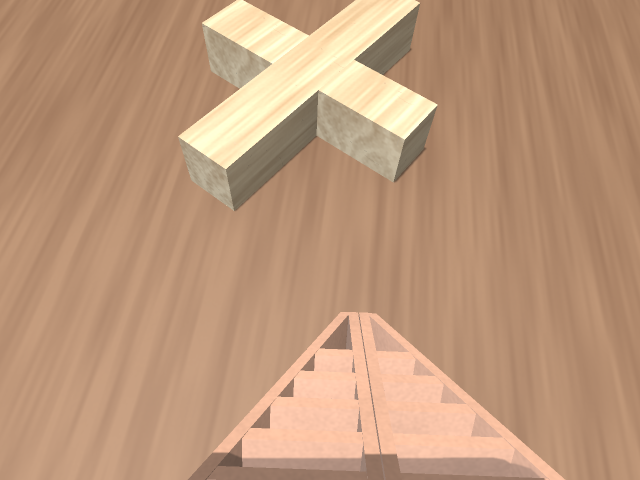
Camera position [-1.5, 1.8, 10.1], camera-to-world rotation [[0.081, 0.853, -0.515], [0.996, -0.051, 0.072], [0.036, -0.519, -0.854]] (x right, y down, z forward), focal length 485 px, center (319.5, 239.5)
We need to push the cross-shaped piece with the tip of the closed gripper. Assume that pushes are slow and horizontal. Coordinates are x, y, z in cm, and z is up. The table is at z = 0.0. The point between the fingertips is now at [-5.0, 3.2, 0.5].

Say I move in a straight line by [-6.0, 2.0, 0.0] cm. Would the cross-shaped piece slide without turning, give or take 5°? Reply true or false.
false

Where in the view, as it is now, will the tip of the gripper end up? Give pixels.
[402, 120]

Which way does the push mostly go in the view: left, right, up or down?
up

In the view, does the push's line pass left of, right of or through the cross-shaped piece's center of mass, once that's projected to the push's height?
Right of it

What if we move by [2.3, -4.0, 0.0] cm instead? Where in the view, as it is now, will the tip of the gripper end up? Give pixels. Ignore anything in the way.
[149, 471]

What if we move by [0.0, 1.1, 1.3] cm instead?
[421, 303]
